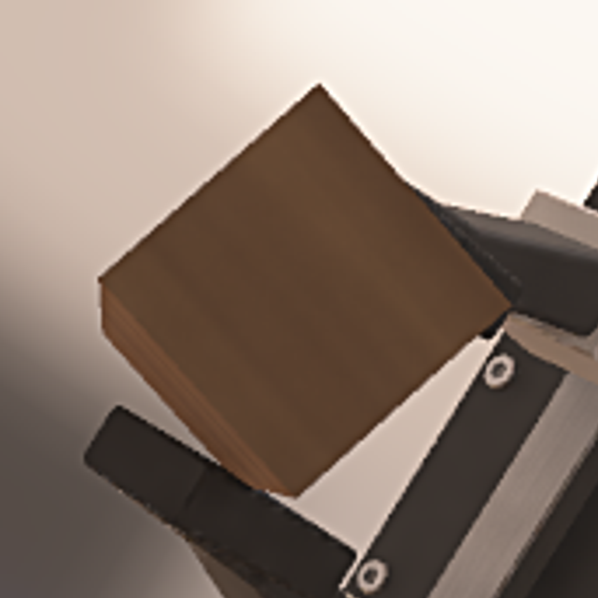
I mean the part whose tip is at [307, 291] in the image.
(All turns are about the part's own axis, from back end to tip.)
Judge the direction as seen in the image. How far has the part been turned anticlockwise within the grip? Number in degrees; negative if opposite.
-16
